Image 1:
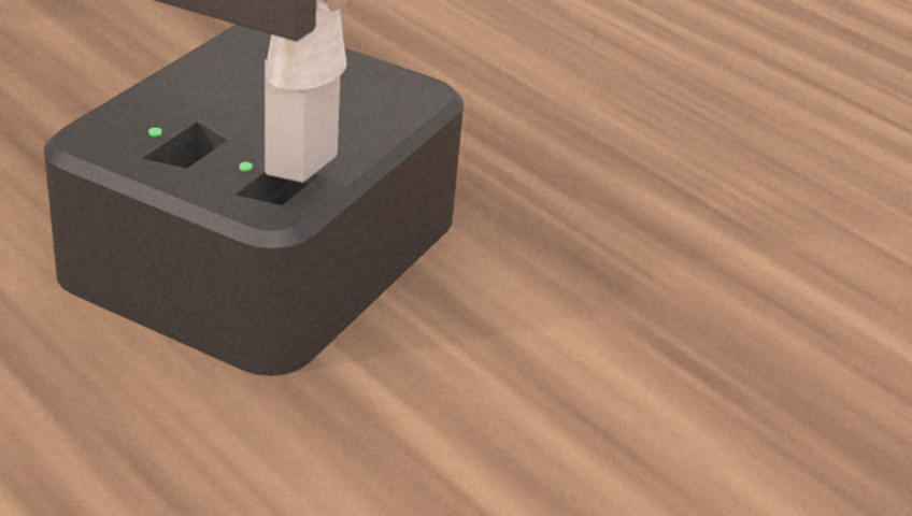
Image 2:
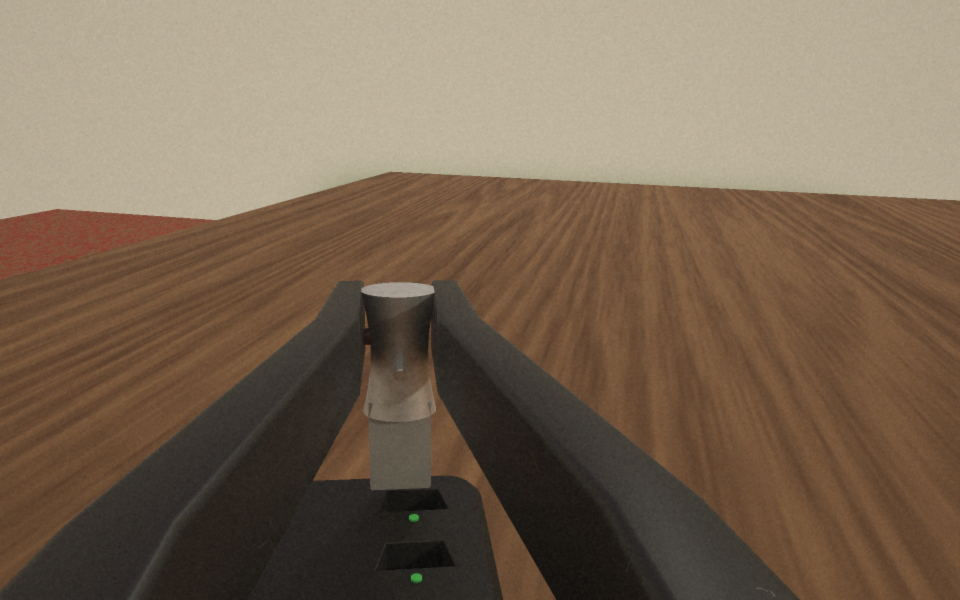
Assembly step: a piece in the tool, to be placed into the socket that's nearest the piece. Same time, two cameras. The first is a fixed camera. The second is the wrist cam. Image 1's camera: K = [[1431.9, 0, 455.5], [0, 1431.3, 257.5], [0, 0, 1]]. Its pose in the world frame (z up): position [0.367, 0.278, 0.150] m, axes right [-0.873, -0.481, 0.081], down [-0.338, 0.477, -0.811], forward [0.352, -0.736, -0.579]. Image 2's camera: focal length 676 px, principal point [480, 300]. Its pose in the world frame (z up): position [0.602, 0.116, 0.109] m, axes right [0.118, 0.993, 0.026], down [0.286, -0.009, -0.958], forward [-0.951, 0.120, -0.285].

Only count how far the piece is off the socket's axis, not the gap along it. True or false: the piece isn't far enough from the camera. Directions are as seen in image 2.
False
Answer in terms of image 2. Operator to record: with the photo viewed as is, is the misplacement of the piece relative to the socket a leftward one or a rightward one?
Leftward
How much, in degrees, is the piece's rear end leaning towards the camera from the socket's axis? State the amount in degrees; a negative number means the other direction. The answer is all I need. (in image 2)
0
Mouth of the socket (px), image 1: [281, 181]
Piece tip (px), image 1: [304, 163]
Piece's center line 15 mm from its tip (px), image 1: [305, 79]
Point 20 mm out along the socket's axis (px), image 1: [282, 69]
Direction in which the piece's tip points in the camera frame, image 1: [-0.08, 0.81, 0.58]
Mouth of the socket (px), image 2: [413, 499]
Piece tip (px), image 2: [400, 481]
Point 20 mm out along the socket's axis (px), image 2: [412, 414]
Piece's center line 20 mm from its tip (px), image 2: [399, 396]
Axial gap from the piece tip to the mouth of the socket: 0.30 cm
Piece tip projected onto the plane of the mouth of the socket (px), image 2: [400, 493]
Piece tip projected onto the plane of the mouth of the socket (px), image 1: [303, 179]
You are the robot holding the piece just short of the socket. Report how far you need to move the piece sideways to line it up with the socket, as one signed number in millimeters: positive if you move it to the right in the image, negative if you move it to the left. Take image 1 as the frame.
-3.5 mm
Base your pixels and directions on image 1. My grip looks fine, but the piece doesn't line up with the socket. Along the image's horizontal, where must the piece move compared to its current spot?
To the left of it.
